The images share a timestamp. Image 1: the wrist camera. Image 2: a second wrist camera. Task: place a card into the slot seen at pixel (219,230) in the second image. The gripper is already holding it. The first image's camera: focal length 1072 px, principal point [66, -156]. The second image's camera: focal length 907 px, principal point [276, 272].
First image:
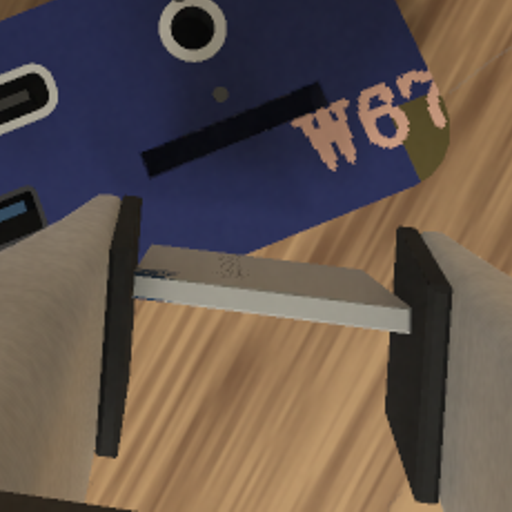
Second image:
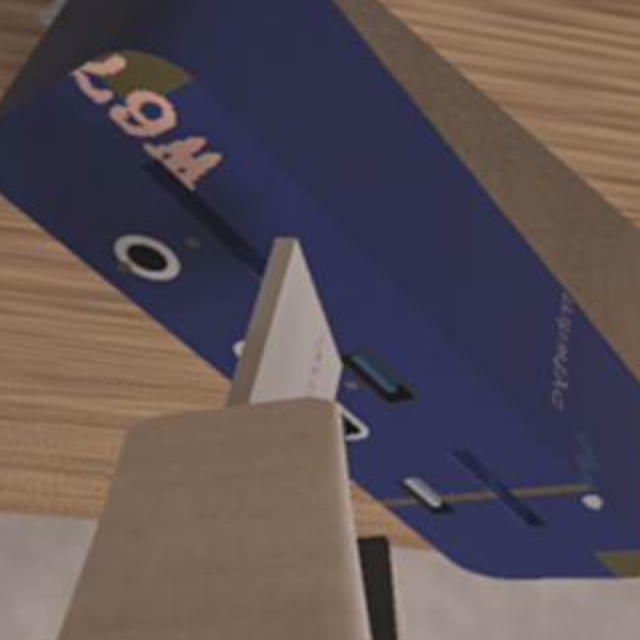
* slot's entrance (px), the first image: [234, 128]
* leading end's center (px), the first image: [254, 266]
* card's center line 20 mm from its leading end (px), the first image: [262, 286]
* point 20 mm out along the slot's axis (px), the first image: [246, 121]
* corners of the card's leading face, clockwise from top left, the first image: [151, 244], [361, 269], [361, 289], [150, 263]
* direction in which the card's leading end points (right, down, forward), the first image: [0.13, 0.27, 0.95]
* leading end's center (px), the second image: [312, 306]
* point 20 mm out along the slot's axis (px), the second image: [165, 364]
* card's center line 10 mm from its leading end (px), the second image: [291, 386]
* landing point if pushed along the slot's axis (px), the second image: [337, 223]
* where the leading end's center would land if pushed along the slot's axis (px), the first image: [246, 258]

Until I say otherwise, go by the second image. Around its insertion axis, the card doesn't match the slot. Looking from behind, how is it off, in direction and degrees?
Clockwise by 27°

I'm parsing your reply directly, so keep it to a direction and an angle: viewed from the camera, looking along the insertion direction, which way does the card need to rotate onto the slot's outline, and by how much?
counterclockwise 27°

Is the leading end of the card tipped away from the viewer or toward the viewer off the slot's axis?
toward

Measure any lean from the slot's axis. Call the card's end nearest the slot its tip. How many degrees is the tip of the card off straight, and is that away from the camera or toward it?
2°, toward the camera

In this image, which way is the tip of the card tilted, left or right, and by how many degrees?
Left, 2 degrees

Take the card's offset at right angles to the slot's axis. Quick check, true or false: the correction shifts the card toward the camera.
False

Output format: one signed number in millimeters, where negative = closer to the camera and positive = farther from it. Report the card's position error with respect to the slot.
-9.1
